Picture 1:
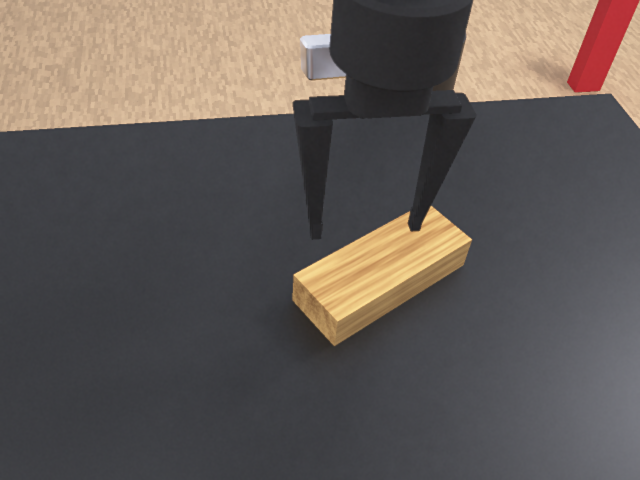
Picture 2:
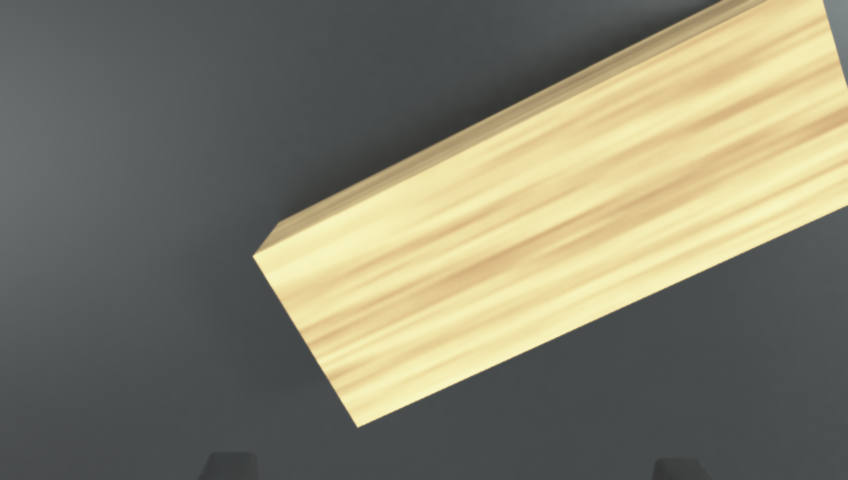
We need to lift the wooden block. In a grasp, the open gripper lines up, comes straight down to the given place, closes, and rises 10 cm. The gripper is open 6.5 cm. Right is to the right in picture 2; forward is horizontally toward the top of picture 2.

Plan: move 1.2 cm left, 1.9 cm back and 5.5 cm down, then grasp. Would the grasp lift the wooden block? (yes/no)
no
